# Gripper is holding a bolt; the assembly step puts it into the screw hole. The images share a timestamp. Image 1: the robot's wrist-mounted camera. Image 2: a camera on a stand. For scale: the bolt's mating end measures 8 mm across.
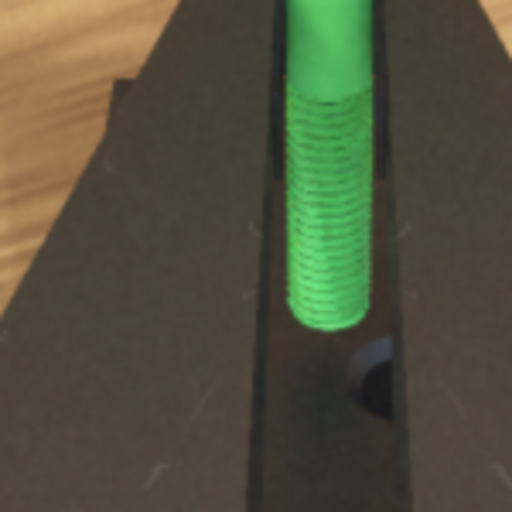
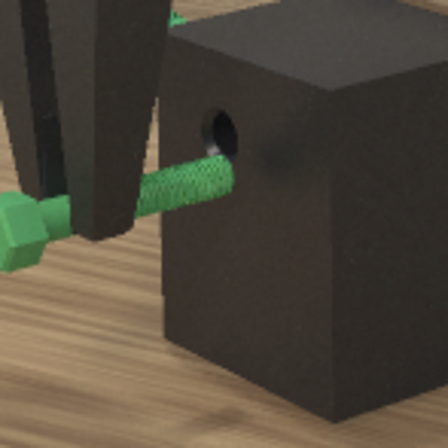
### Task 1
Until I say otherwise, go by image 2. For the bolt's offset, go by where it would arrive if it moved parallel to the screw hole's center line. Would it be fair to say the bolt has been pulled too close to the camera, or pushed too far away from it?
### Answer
pulled

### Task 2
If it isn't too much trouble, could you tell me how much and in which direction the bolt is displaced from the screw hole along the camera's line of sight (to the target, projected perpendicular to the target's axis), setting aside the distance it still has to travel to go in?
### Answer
4.9 mm toward the camera

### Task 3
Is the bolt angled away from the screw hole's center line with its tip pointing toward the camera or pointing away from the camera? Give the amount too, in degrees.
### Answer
0 degrees

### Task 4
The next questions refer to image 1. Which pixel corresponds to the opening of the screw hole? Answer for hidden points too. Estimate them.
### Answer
[406, 378]

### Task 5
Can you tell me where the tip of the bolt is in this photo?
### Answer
[329, 302]

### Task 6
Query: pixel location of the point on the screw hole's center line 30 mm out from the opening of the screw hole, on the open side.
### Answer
[412, 126]

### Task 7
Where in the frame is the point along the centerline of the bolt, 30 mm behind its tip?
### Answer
[329, 47]

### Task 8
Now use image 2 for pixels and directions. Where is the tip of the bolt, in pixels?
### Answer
[222, 174]

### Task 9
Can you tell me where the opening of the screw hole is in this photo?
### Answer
[219, 136]

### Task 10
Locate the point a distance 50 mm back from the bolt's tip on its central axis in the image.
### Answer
[7, 232]

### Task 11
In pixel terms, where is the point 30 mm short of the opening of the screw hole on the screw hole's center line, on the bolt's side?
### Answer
[95, 168]

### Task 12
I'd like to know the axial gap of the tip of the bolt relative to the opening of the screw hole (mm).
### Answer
5.2 mm

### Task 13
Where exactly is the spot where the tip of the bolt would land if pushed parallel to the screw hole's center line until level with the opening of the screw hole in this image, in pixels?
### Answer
[243, 168]

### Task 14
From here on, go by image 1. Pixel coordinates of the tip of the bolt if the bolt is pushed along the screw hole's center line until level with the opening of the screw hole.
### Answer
[329, 343]

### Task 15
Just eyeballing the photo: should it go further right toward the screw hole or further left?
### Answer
It should go further right.

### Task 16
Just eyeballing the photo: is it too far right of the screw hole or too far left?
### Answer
It's too far left.
